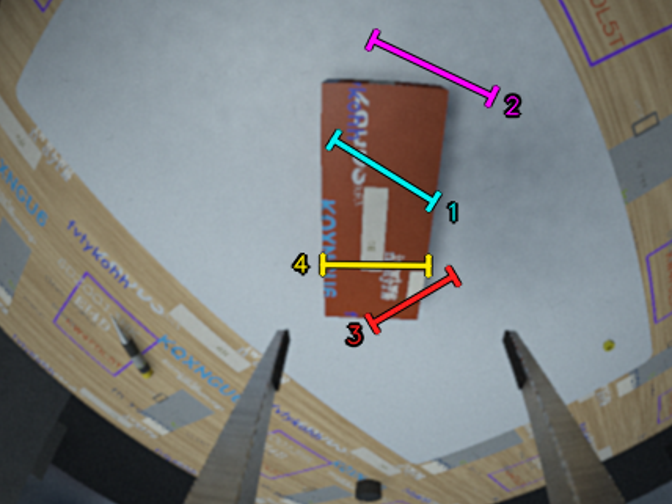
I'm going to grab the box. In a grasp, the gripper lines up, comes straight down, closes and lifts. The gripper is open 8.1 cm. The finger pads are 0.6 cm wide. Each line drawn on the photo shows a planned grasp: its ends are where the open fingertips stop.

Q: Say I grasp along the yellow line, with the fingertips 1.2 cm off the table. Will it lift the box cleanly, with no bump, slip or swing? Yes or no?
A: Yes
